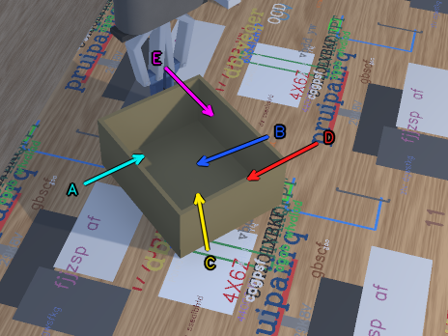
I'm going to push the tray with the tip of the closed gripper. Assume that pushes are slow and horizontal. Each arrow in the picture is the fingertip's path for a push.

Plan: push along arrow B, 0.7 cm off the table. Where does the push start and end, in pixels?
From (267, 136) to (198, 163)

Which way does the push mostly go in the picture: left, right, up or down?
left

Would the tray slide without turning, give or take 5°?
No
